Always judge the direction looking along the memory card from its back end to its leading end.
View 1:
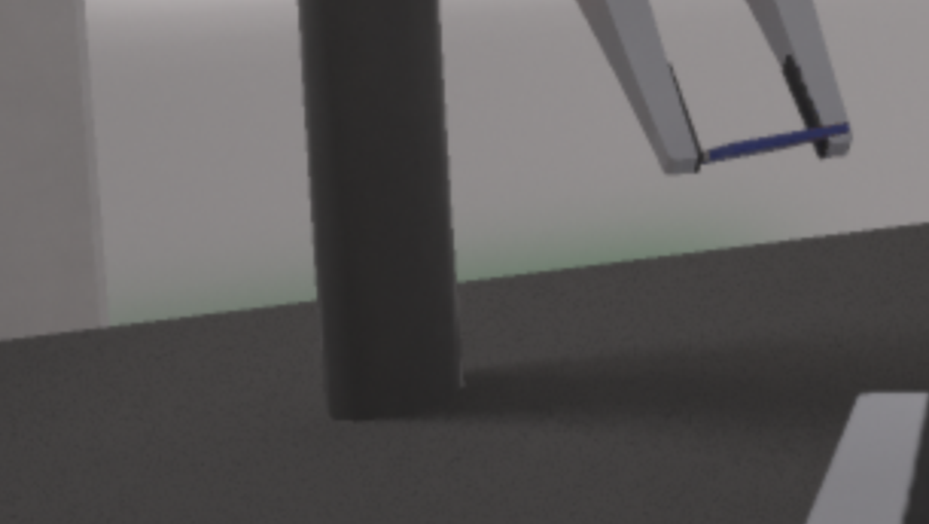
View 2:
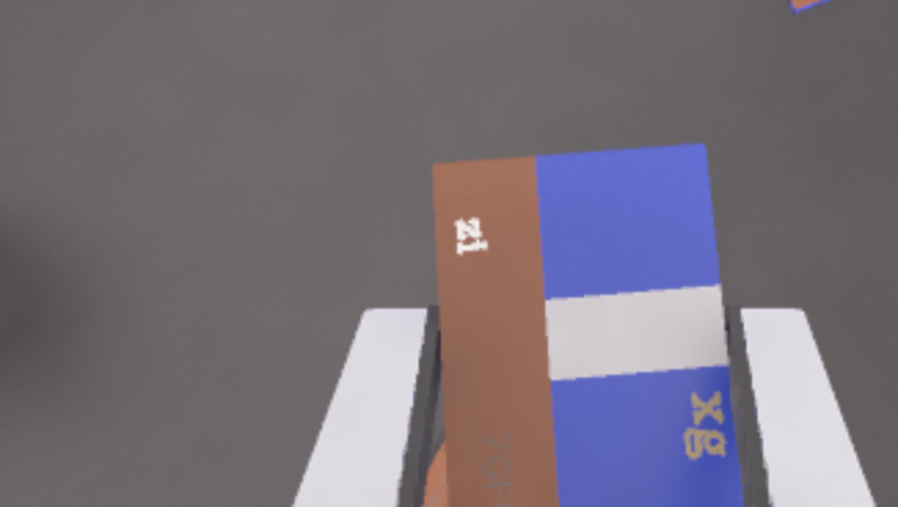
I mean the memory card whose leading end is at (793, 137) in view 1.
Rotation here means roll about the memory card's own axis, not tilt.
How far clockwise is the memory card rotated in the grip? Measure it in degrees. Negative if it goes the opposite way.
4
